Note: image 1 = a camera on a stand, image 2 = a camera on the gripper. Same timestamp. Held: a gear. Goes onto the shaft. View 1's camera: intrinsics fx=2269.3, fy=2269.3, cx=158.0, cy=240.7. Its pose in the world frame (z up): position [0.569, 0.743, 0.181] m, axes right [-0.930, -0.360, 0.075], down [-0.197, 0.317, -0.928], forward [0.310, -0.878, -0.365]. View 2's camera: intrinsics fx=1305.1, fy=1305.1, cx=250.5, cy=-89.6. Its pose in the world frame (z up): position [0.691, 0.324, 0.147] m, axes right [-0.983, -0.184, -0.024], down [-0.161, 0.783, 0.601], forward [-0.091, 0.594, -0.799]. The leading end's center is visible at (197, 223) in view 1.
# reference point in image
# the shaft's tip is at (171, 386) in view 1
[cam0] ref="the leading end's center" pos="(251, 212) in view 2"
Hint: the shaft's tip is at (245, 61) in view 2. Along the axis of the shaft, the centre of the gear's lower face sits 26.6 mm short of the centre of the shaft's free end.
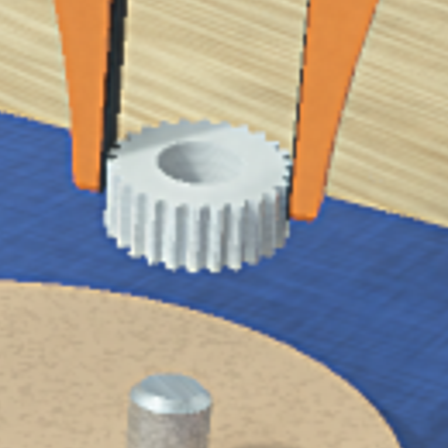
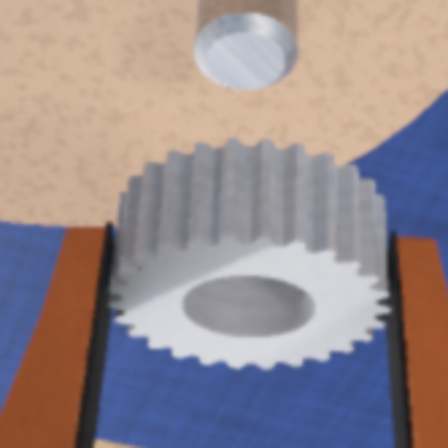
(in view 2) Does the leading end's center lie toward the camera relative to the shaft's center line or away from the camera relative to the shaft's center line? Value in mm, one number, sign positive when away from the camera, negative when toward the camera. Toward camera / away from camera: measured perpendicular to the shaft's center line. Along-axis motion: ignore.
-3.2
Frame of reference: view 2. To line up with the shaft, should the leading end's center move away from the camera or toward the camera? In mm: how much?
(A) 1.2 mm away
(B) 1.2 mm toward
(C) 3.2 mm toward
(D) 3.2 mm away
D
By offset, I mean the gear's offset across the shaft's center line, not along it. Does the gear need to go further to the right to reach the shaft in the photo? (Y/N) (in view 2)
N
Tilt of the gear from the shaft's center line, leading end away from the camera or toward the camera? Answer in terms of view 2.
Toward
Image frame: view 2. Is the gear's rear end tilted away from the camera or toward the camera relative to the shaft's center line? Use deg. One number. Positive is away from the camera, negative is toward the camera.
+10
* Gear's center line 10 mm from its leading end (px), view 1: (200, 167)
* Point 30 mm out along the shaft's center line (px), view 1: (186, 208)
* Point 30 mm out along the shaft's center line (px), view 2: (237, 257)
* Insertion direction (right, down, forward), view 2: [0.02, -0.60, 0.80]
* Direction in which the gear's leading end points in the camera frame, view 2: [0.03, -0.73, 0.69]
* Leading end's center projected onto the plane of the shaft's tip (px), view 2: (257, 42)
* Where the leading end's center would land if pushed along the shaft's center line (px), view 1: (184, 379)
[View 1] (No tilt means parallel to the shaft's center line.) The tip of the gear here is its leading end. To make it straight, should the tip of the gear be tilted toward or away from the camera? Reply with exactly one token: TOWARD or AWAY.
TOWARD
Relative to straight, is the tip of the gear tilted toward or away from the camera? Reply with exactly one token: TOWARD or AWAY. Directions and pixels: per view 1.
AWAY
